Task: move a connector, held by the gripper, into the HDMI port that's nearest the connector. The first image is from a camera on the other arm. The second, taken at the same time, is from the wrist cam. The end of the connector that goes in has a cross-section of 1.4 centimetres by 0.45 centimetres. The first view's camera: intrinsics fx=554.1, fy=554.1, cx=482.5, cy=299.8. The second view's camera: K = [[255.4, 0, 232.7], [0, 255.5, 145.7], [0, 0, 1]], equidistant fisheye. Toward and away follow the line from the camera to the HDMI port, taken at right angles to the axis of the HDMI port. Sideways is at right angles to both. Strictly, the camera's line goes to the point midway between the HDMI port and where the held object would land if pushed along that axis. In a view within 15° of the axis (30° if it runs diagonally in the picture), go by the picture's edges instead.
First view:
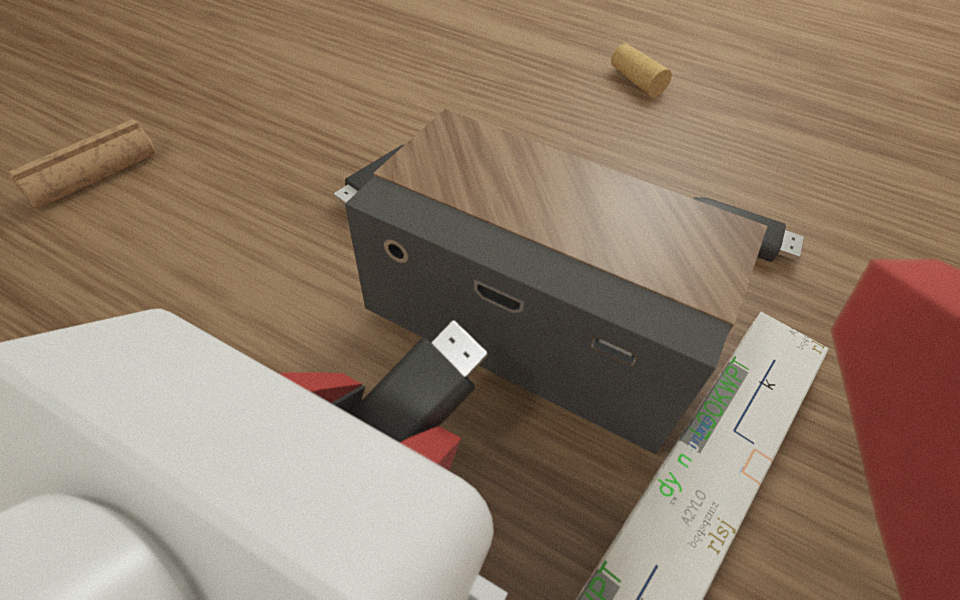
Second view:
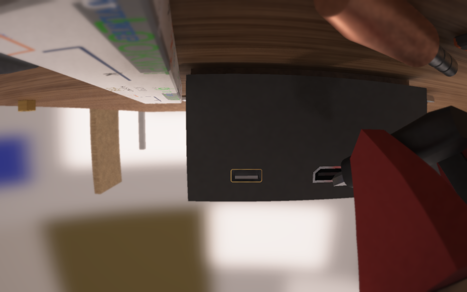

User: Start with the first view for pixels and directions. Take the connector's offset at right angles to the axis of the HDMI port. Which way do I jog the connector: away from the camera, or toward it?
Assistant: toward
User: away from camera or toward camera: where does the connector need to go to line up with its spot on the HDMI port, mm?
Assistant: toward camera, 1.3 mm
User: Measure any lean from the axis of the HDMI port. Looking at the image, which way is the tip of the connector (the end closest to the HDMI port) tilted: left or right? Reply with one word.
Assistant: right
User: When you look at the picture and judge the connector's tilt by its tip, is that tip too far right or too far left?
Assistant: The tip is too far right.
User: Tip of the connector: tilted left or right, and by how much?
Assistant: Right by 8°
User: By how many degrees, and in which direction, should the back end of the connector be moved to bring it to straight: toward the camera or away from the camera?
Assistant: 32°, toward the camera
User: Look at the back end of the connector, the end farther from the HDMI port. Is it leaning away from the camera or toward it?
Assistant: Away
